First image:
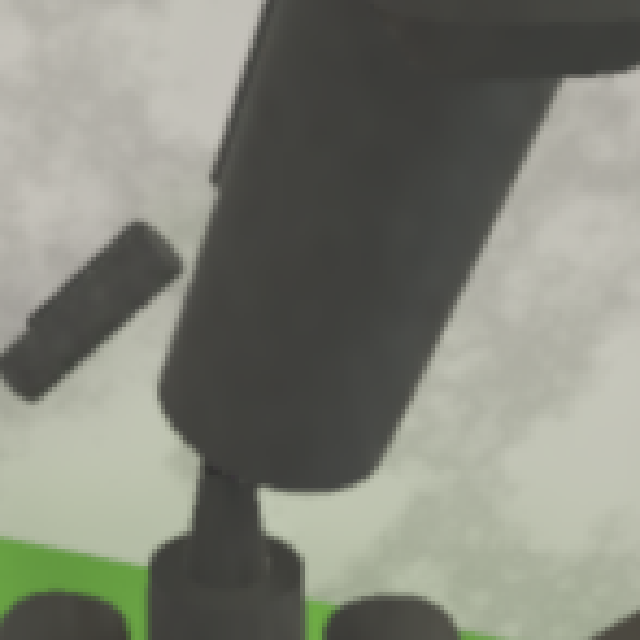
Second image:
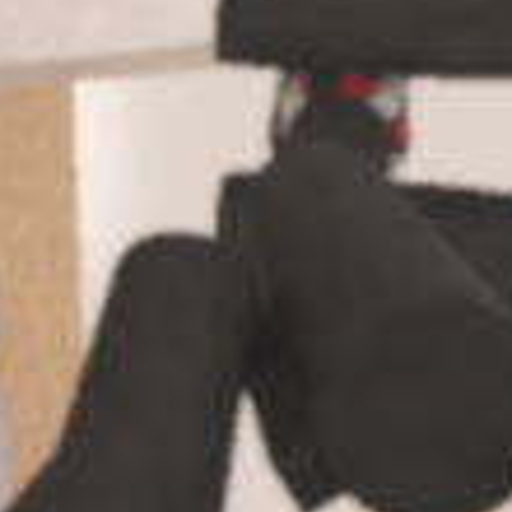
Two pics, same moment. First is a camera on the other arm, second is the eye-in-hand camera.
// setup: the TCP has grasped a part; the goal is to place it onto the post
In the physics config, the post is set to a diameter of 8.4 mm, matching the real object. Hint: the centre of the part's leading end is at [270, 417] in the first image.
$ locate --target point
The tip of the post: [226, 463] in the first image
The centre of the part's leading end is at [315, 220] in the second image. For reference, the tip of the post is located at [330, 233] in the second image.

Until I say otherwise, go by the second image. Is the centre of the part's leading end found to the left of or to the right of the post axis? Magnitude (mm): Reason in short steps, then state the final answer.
Leading end at [315, 220], post at [330, 233]
Gap along the axis ≈ 1.8 mm
Pushed straight on, it lands at [316, 207]
Its miss has a component of 16.3 px to the left
Scale that way ≈ 14.67 px/mm
Offset = 16.3 / 14.67 = 1.1 mm
So: left, 1.1 mm
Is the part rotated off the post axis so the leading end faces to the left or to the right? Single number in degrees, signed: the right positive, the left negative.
-10
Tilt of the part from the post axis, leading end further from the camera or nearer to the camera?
further
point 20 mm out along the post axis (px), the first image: [230, 5]
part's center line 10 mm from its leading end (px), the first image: [343, 231]
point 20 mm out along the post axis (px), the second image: [315, 409]
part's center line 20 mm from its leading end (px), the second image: [371, 309]
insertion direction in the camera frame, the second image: [0.07, -0.48, 0.88]
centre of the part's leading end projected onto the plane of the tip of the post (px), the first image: [269, 453]
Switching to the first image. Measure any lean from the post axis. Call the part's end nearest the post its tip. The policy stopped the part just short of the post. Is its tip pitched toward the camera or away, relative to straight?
Its tip is pitched away from the camera.
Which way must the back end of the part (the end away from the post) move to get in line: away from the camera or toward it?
Away from the camera
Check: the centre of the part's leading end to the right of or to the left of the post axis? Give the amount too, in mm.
right, 2.0 mm
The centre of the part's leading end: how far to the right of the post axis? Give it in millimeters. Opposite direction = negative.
2.0
